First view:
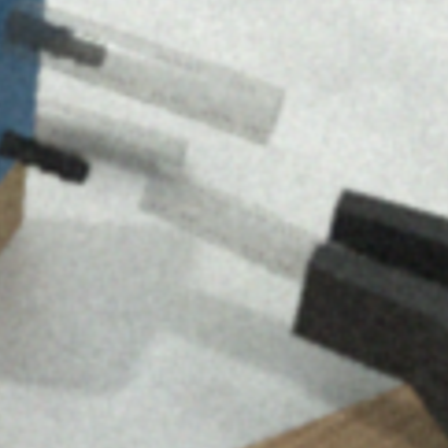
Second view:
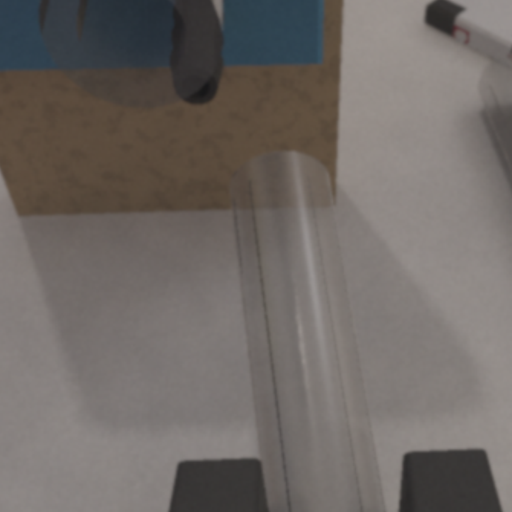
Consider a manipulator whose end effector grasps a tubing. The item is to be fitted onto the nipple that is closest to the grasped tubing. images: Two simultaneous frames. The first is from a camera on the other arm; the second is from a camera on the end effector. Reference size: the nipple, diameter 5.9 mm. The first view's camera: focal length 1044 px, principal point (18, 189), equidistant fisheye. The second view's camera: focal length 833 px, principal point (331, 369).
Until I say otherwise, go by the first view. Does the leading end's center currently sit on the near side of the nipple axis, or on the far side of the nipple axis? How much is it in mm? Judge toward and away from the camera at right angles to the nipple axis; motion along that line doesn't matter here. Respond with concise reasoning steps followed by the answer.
The first view: leading end at (149, 184), nipple at (86, 174)
The second view: leading end at (279, 182), nipple at (195, 87)
Let g be the gap along the axis, d the offset away from the first view's camera, and s the offset downward in the first view
s ≈ -2.4 mm
In the first view it looks 12.2 mm out along the axis: 0.97 g + 0.25 d = 12.2
In the second view it looks 8.8 mm across the axis (right is positive): 0.83 d - 0.56 s = 8.8
Solving: g = 10.3 mm, d = 9.0 mm
Final answer: 9.0 mm to the far side
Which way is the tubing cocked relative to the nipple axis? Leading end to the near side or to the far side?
Near side
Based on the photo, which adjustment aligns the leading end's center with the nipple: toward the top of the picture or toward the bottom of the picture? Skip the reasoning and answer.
Down
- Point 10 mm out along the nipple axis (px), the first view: (134, 192)
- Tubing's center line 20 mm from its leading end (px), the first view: (242, 228)
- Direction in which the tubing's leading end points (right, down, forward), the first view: [-0.90, -0.42, 0.14]
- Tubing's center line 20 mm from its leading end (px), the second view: (303, 354)
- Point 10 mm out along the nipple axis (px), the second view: (193, 150)
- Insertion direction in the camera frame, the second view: [-0.07, -0.82, 0.57]
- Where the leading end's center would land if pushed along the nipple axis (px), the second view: (276, 117)
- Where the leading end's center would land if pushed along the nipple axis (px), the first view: (101, 166)
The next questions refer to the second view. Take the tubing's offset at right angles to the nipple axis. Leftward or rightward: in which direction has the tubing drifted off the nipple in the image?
Rightward
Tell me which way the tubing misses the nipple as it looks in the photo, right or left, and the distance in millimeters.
Right, 8.6 millimeters
